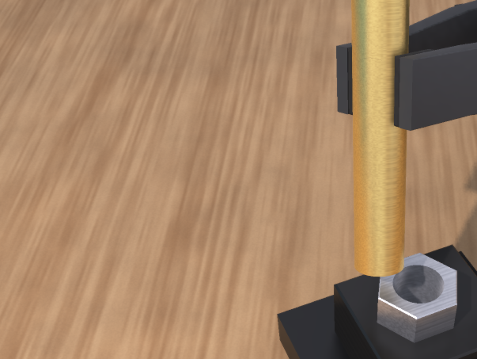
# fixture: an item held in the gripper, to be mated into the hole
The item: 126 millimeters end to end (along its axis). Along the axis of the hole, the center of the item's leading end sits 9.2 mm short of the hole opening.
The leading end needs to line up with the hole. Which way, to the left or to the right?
Right

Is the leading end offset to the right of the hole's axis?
No

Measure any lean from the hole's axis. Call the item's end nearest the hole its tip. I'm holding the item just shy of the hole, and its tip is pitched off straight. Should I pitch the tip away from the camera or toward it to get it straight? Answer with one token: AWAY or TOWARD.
AWAY

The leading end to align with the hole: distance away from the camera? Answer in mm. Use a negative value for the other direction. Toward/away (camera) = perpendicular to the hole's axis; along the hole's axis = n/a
2

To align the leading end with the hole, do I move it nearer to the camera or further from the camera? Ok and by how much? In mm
2 mm further

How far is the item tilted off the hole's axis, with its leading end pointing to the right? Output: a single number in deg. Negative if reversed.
3

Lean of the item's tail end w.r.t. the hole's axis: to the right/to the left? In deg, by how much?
3 degrees left

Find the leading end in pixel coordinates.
(379, 265)

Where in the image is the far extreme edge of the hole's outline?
(419, 265)

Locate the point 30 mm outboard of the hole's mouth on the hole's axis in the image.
(425, 215)

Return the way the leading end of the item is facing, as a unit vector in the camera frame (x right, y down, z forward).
[0.01, 0.89, 0.45]

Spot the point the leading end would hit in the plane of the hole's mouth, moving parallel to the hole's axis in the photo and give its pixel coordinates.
(378, 285)
